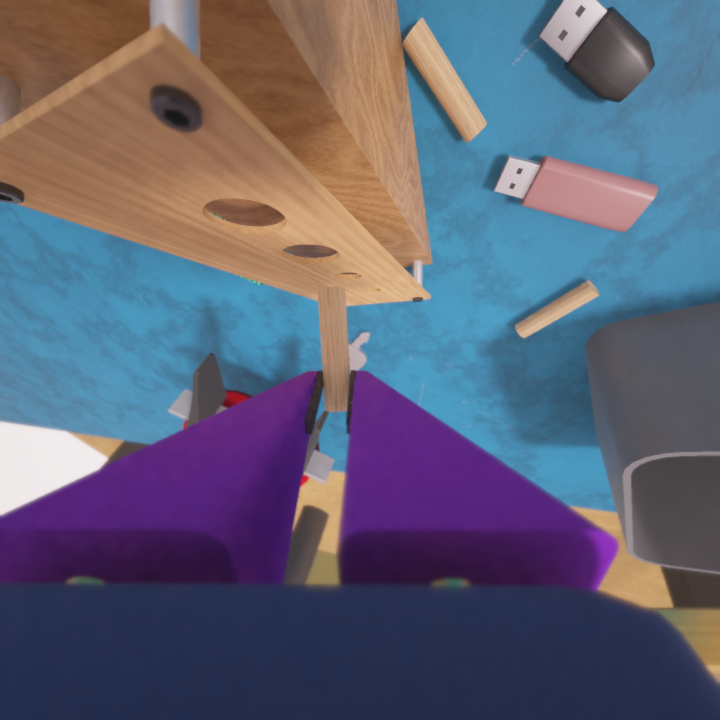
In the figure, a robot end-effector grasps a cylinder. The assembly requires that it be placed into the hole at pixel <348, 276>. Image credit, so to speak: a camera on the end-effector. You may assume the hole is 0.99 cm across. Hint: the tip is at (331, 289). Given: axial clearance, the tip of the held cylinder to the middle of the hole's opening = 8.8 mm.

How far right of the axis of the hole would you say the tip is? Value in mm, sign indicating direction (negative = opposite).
-5.8
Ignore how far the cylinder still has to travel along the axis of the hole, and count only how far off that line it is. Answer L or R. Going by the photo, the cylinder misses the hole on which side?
L
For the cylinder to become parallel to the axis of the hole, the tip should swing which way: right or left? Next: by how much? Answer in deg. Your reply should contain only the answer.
3° right
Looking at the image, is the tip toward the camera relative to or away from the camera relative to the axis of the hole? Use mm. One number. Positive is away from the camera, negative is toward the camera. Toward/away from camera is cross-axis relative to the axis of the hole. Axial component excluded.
-17.1
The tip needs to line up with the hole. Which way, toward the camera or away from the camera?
Away
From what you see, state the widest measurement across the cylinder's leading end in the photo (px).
27
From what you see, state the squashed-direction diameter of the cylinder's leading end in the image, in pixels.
5
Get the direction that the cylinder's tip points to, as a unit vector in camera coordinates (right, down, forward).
[-0.06, -1.00, -0.04]
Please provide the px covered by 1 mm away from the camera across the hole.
0.7
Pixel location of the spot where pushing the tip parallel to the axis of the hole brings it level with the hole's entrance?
(331, 261)
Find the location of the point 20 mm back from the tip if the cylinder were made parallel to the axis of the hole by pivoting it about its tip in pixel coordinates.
(332, 354)
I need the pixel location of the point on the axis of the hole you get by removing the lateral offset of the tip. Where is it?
(348, 300)
